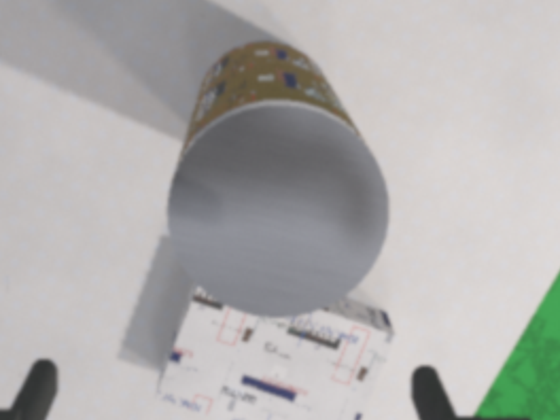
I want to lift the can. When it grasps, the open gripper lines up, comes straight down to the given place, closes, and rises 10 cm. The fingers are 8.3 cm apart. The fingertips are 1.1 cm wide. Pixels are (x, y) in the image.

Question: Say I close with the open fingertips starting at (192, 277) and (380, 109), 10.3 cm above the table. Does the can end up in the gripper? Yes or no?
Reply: Yes
